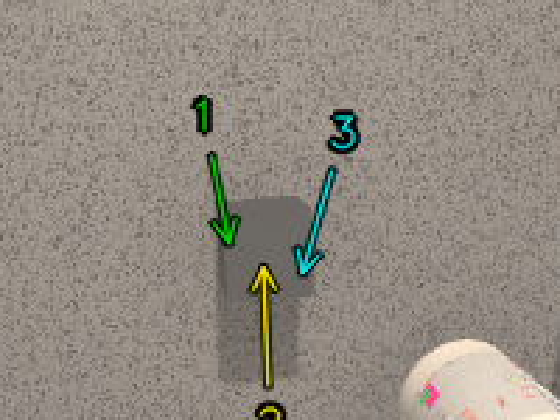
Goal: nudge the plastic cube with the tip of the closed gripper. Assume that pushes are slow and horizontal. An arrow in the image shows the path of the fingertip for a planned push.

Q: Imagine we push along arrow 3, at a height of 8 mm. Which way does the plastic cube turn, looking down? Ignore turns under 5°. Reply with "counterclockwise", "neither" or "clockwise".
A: clockwise
